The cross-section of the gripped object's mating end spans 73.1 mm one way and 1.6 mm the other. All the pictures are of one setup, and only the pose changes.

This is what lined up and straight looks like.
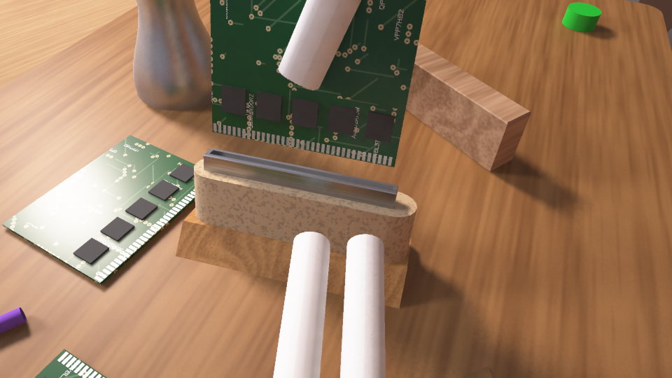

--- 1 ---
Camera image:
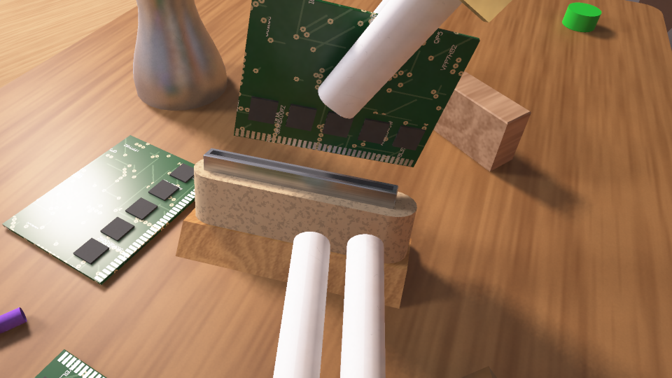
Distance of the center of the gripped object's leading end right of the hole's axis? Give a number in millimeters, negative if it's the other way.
9.9

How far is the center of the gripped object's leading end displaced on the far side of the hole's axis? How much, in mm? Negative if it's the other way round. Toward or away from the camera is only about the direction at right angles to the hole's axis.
3.3

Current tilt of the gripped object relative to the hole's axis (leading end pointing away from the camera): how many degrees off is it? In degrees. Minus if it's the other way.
17.0
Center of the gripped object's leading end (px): (326, 151)
